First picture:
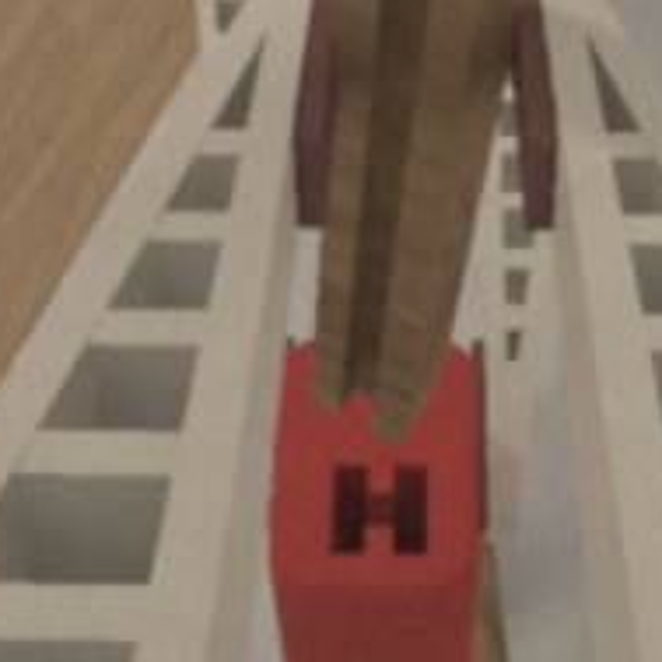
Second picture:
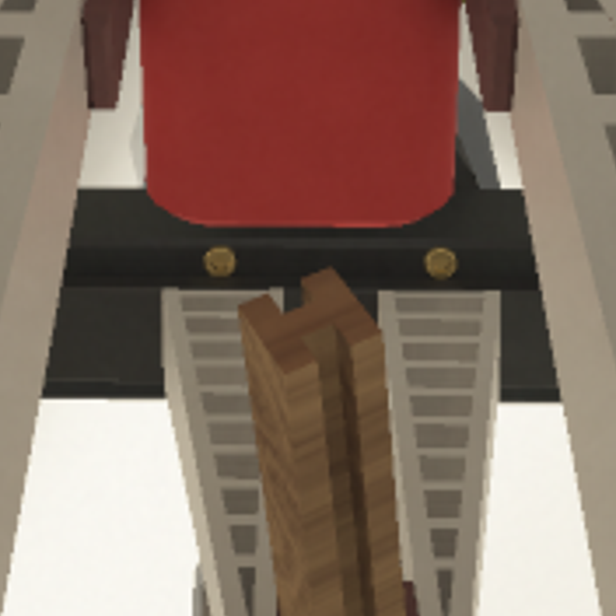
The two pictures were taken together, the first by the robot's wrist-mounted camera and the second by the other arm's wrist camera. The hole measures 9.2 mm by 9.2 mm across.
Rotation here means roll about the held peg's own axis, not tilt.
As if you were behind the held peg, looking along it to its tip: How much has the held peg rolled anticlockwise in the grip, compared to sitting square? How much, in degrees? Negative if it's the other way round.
-27

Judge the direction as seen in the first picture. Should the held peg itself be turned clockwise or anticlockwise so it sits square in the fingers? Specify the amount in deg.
anticlockwise, 27°

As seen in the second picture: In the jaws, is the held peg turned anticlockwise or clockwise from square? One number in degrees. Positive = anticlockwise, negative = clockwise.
27

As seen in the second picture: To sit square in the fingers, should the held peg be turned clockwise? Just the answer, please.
yes
